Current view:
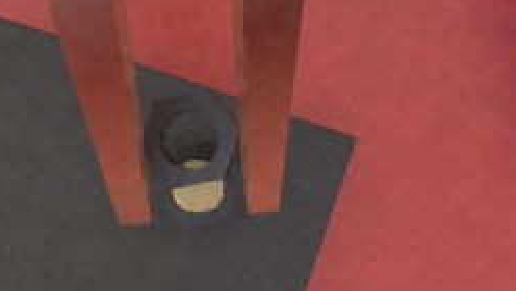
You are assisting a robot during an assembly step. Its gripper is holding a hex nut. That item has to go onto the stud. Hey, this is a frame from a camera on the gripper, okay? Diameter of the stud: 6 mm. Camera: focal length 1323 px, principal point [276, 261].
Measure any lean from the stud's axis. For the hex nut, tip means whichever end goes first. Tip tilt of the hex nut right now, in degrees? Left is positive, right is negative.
-6°
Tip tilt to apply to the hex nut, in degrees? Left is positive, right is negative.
+6°
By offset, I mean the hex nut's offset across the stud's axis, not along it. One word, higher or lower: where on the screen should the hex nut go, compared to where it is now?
lower
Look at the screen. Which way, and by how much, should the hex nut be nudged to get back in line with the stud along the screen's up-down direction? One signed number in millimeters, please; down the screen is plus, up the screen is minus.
+5.1 mm
